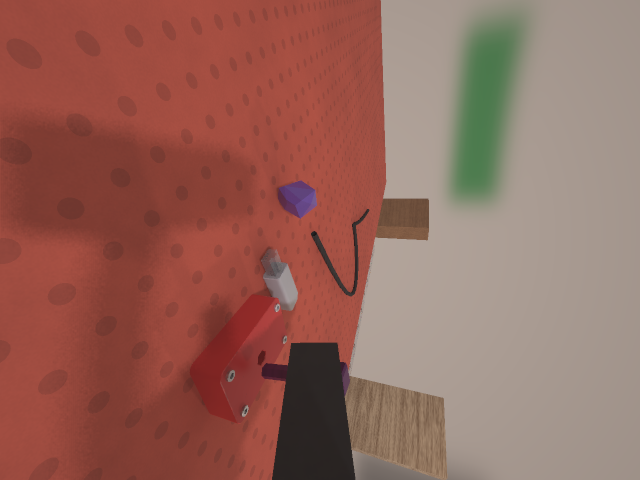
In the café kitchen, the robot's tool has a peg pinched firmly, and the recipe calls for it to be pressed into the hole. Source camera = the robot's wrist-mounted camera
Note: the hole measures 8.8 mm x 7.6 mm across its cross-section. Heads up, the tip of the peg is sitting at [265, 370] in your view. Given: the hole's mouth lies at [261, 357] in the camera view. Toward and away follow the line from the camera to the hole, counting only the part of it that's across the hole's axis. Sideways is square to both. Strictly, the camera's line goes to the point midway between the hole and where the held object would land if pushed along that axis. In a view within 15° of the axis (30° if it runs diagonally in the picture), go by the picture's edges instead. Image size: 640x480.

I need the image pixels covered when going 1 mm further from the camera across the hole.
0.8
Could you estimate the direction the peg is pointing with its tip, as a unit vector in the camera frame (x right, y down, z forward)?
[-0.93, 0.10, 0.37]
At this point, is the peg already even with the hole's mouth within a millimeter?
No
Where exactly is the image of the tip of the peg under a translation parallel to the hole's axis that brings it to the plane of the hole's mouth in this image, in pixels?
[255, 368]
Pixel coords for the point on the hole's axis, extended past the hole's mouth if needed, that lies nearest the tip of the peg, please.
[271, 360]
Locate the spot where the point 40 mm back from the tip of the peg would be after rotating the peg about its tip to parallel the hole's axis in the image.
[333, 388]
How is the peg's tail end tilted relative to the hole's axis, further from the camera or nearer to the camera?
Nearer
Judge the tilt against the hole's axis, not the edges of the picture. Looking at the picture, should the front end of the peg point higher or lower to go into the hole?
higher
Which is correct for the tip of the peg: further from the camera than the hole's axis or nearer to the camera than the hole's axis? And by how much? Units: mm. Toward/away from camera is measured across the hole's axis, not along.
Nearer, 3.6 mm
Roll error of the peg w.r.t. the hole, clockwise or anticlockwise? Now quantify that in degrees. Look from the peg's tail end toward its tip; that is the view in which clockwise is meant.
Unclear from this view: somewhere between 22.0° clockwise and 7.0° anticlockwise. A closer look or another angle would help.
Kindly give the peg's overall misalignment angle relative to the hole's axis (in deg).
8.7°
